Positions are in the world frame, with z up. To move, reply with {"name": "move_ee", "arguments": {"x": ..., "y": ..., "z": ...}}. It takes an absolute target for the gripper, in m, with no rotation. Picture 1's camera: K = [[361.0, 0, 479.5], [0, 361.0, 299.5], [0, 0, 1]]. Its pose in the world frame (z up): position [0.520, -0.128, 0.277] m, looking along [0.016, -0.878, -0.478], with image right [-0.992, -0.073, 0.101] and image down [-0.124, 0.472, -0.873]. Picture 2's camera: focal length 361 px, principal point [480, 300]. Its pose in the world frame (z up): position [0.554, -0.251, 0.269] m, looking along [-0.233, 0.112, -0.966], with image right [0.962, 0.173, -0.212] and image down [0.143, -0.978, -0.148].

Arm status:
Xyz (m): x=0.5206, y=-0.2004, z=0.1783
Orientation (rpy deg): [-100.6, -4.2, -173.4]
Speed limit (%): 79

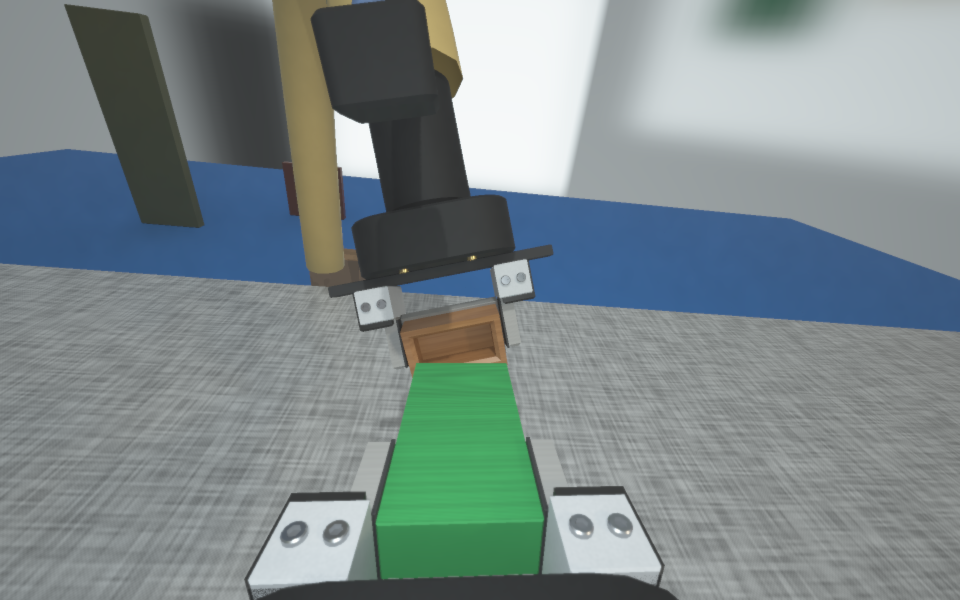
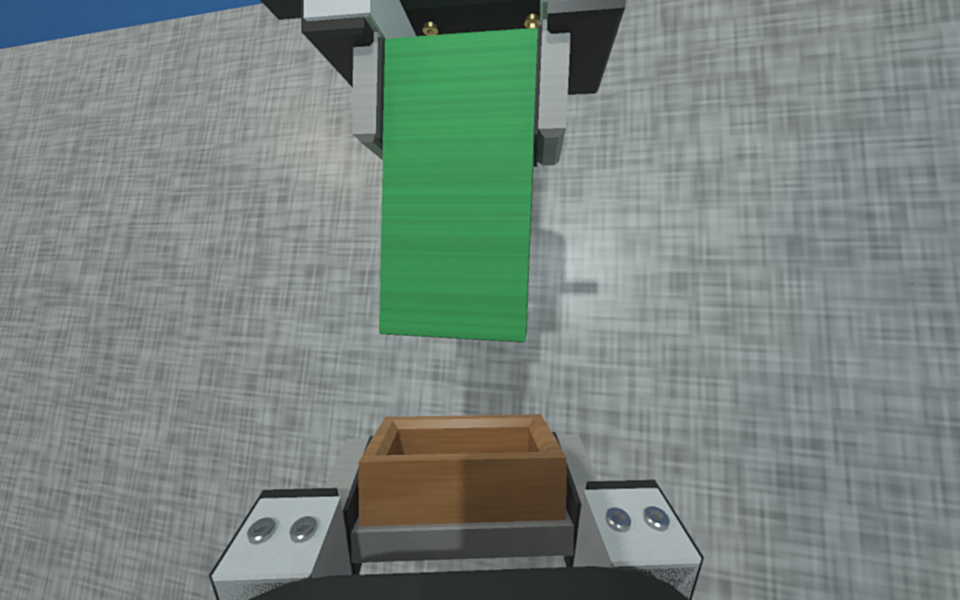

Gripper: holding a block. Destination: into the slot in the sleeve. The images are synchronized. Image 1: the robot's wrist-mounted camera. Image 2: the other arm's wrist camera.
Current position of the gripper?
x=0.5206, y=-0.2004, z=0.1783

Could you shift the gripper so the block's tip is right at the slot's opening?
{"name": "move_ee", "arguments": {"x": 0.5267, "y": -0.2276, "z": 0.1744}}
